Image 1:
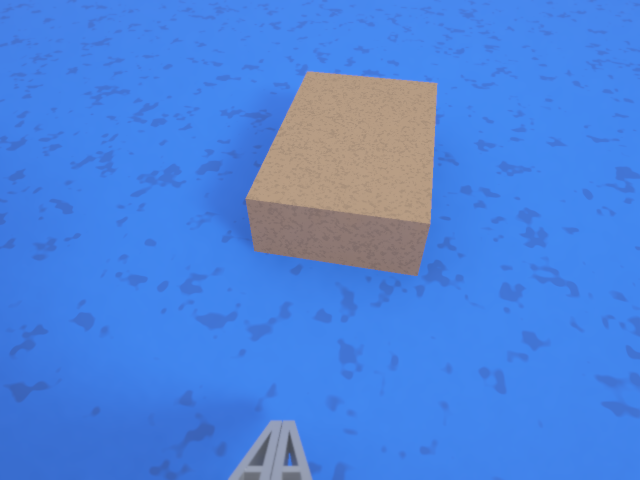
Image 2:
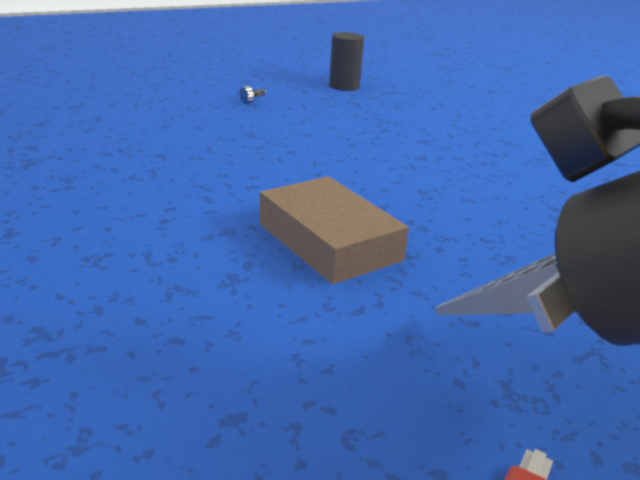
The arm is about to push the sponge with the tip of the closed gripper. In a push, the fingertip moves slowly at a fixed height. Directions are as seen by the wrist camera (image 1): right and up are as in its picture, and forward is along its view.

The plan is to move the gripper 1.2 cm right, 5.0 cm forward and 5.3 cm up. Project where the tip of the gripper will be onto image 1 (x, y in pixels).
(327, 224)

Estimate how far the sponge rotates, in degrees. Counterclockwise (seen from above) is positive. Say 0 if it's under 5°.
0
